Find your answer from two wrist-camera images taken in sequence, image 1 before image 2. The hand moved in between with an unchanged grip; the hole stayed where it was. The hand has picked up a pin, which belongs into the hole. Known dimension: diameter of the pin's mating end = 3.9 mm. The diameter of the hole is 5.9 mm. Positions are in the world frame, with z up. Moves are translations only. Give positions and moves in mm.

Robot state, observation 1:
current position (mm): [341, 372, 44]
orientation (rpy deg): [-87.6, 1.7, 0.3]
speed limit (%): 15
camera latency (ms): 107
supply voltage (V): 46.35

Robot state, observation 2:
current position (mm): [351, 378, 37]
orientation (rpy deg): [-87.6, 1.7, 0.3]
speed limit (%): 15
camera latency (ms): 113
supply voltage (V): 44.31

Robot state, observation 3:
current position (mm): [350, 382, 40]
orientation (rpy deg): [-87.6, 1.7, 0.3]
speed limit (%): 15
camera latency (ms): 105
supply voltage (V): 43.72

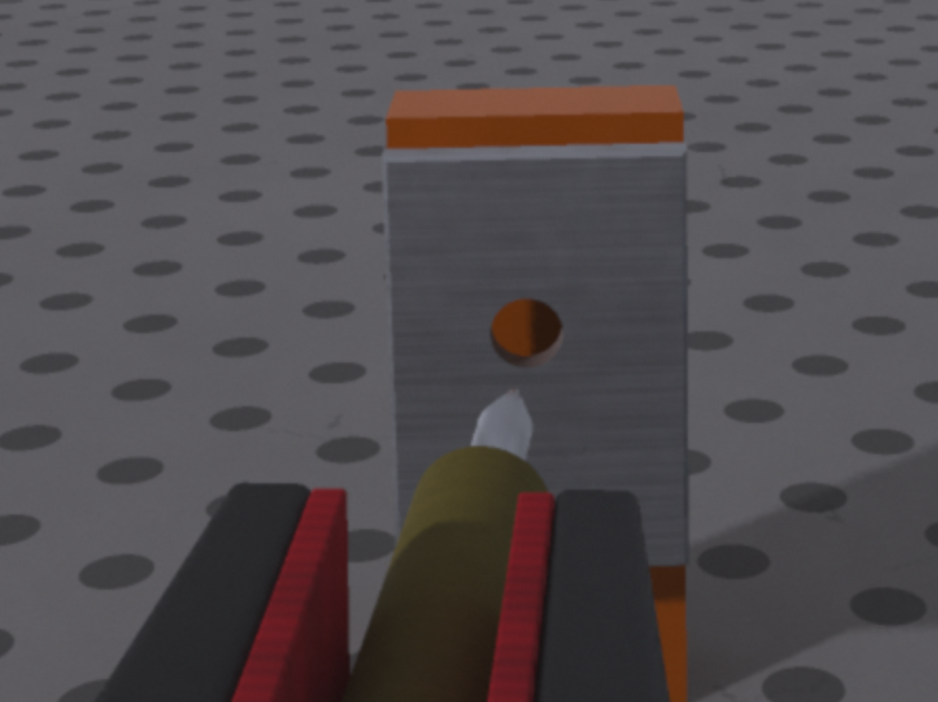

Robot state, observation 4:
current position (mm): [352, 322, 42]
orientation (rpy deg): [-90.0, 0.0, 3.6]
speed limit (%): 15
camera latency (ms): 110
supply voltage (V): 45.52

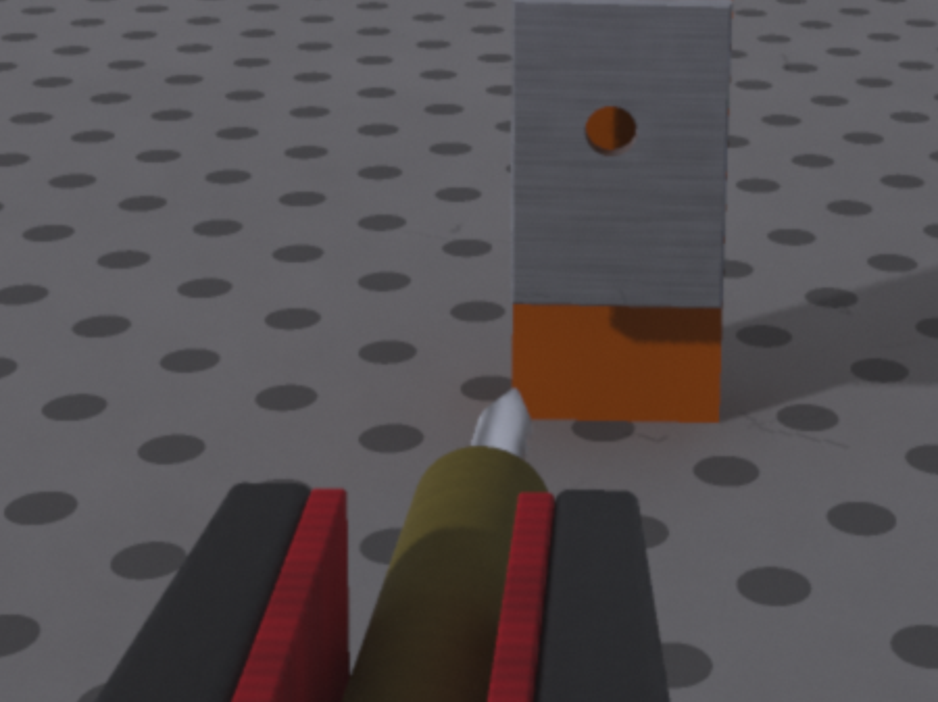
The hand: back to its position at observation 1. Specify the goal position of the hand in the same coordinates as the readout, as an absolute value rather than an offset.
[341, 372, 44]
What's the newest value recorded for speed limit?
15%
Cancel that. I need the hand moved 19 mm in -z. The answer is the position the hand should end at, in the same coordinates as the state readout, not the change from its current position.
[352, 322, 23]
